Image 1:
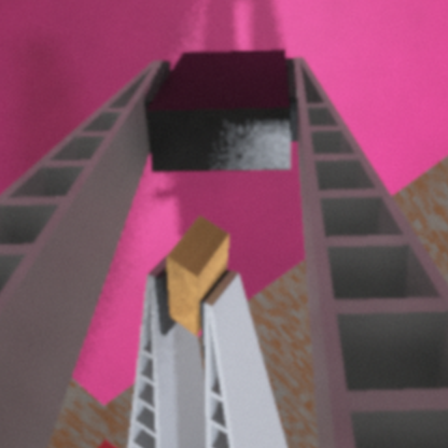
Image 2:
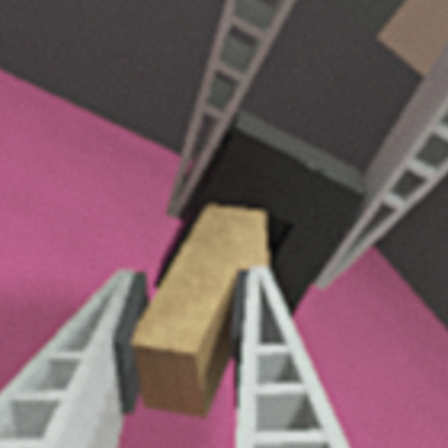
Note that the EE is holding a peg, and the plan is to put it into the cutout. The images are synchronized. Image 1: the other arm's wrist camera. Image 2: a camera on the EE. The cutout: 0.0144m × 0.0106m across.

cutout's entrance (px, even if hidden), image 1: (230, 129)
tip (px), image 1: (198, 244)
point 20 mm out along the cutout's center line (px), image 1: (233, 192)
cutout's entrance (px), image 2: (258, 240)
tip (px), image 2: (238, 240)
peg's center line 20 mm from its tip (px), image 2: (202, 313)
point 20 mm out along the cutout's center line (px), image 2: (258, 280)
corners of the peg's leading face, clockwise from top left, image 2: (207, 206), (263, 212), (268, 273), (215, 266)
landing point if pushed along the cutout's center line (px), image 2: (242, 187)
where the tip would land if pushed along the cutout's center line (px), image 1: (191, 147)

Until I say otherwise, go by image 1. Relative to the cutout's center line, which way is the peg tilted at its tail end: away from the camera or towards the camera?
away

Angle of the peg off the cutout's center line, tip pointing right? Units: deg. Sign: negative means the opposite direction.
4

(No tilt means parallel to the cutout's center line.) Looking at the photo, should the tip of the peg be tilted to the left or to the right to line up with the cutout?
To the left.

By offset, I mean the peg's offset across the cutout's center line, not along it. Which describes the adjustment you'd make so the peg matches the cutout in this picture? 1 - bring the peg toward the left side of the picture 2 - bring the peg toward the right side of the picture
2

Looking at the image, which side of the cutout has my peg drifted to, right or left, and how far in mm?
Left, 10.5 mm

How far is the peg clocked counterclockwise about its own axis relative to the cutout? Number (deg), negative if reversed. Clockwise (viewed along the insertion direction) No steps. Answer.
29

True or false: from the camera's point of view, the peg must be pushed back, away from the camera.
True

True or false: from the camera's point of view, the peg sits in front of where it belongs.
True
